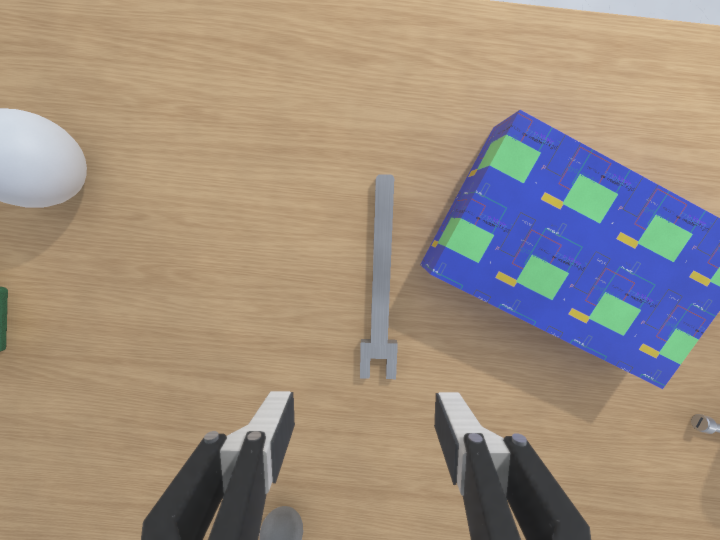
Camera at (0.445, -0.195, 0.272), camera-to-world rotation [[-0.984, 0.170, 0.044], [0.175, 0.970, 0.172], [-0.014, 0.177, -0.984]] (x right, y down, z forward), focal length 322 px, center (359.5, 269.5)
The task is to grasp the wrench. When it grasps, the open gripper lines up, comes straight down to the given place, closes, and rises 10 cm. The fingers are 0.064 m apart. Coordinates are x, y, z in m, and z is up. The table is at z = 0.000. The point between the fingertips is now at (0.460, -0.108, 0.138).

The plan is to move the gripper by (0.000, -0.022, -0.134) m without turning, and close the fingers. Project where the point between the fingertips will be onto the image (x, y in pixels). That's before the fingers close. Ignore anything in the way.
(359, 291)

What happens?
It's held firmly, and lifts cleanly.

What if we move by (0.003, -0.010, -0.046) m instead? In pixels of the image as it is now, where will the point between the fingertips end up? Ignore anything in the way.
(356, 347)

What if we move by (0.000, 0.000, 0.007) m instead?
(364, 419)

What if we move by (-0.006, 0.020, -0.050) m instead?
(380, 387)

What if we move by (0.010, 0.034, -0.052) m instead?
(358, 410)

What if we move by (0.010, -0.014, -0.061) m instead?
(344, 334)

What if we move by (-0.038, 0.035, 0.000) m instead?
(456, 463)

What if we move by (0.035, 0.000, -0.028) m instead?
(301, 388)
